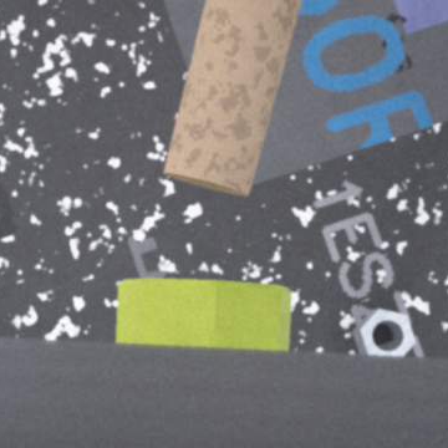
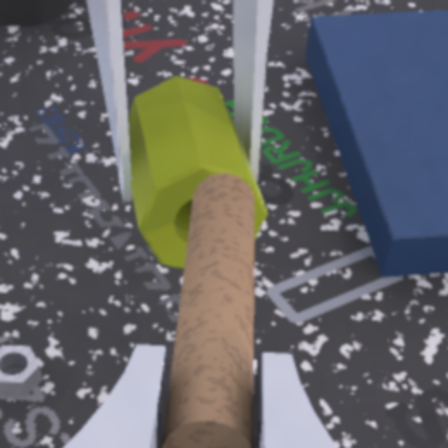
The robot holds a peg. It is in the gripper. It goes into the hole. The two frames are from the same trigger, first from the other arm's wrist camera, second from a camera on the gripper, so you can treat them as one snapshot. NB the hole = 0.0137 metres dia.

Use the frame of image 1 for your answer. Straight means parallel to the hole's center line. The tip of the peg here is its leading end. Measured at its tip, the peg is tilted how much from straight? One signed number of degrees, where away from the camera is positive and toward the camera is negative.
+8°
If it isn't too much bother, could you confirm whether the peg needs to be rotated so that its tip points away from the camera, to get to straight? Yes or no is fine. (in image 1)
No
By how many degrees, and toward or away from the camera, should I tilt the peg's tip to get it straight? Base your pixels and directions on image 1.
8 degrees, toward the camera.
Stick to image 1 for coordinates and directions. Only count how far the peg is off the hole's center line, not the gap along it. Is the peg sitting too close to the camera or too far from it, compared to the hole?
Too close
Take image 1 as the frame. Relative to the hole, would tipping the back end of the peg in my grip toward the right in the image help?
No
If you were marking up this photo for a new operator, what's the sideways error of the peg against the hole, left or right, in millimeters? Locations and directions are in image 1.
Left, 1.2 mm
